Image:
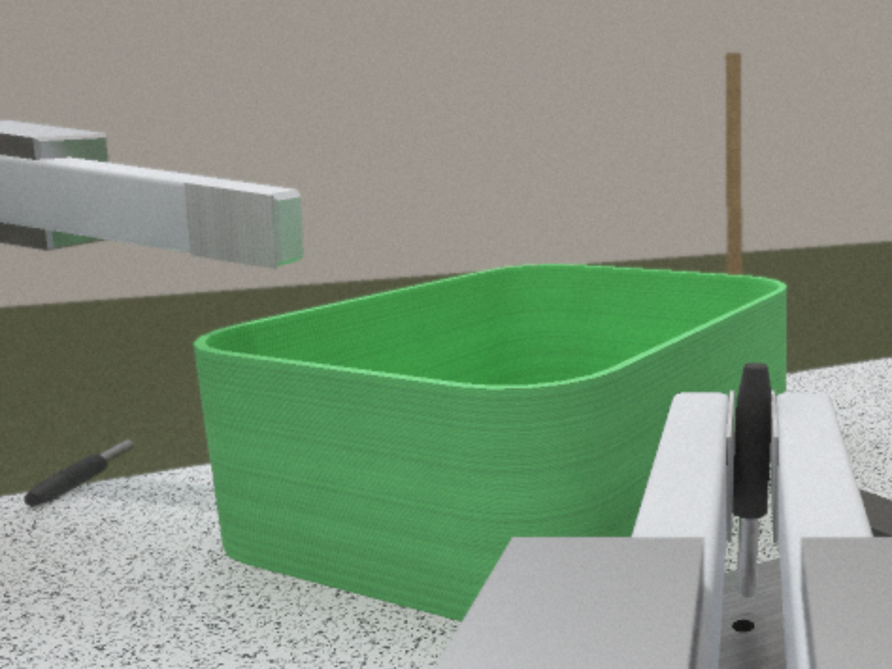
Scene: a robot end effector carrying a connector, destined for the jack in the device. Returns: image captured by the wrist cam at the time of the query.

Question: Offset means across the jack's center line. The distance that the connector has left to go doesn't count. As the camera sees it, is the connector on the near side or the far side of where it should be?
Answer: the far side

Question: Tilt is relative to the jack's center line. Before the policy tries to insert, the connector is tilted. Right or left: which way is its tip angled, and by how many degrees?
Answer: Left, 2.4 degrees

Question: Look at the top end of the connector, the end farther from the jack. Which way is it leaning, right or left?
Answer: Right
